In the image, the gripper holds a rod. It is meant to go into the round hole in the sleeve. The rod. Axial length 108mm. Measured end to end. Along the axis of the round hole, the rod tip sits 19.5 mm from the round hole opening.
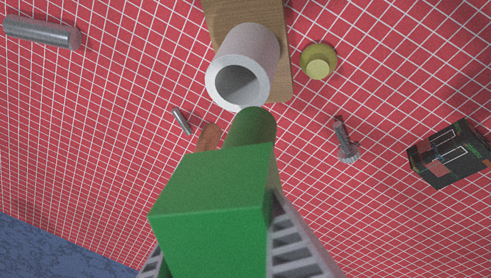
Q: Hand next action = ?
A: Swing the rod's rear end 14° further from the camera, pivoting on its leading end. Shift the rod 19.2 mm to the left and 10.6 mm nearer to the camera. Then slide it straight in.
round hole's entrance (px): (237, 85)
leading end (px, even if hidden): (255, 125)
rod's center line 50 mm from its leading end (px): (243, 167)
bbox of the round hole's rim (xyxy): [214, 64, 259, 105]
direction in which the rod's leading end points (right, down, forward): [0.15, -0.45, 0.88]
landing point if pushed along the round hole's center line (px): (260, 108)
